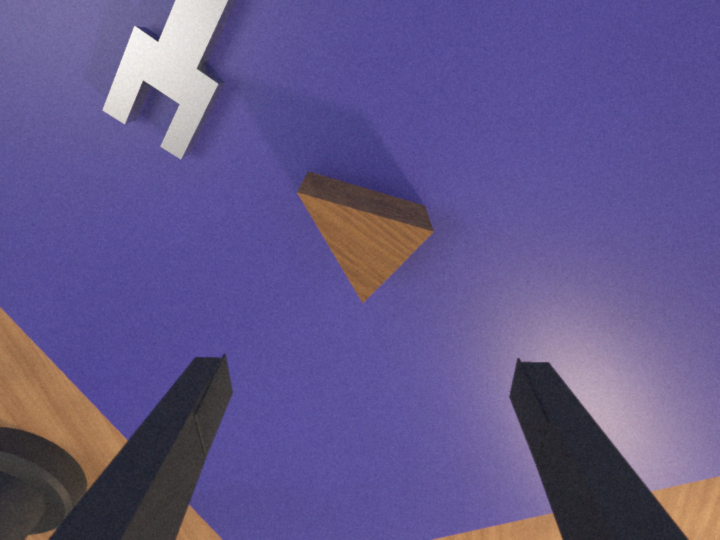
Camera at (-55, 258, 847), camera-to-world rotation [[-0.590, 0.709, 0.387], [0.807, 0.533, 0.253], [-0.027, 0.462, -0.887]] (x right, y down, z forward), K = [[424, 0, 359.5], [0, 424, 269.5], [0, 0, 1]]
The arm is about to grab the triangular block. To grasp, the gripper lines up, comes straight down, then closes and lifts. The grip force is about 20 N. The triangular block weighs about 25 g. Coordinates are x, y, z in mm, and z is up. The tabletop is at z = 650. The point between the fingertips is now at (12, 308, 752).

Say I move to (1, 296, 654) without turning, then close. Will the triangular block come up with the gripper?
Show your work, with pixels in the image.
Open fingertips: (281, 209) and (452, 210)
Their height above the table: 4 mm
Way in: clear.
The fingers overlap it by 30 mm from their tips.
Width at the pads: 50 mm
Once gripped, the pads press on it about 10° from head-on.
Weight: about 25 g
Center of mass: (365, 230), 8 mm horizontally from the middle of where it's gripped
The pads can hold that.
Answer: Yes
